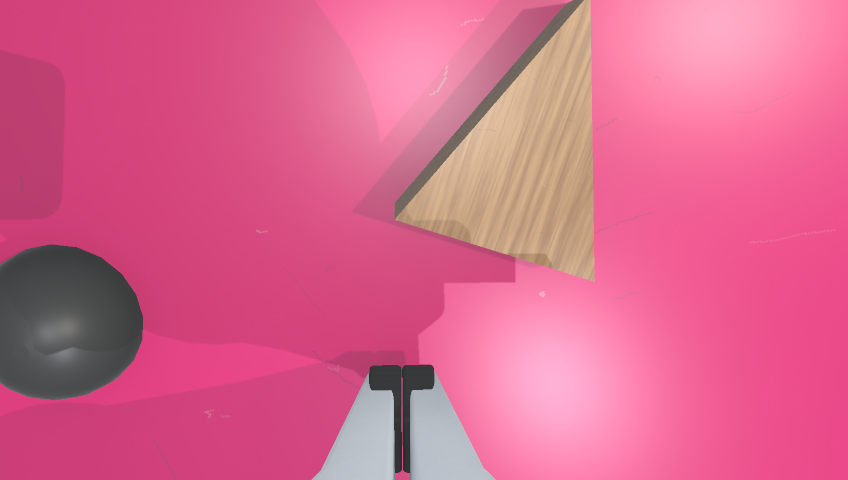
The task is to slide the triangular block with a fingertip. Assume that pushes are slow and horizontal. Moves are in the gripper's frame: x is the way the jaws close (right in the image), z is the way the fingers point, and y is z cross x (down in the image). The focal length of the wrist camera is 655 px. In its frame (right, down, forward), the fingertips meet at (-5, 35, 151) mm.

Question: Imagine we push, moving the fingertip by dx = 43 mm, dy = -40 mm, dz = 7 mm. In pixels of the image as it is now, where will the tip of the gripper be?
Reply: (595, 218)

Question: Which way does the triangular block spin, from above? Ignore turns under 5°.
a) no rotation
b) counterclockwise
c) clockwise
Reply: b
